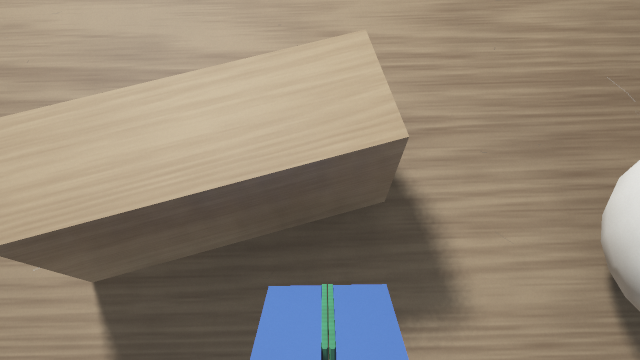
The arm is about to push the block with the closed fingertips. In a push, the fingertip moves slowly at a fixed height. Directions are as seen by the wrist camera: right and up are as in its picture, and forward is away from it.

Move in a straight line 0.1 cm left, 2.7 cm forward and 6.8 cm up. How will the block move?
It slides, and turns counterclockwise by about 35° (seen from above).

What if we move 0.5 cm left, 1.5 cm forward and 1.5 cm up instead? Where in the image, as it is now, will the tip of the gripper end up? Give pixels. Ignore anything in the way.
[310, 248]

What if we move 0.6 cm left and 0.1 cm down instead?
[303, 319]

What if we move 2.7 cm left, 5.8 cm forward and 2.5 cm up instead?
[257, 206]

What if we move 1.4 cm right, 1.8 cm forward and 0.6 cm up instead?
[371, 277]

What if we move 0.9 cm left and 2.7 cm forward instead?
[297, 289]
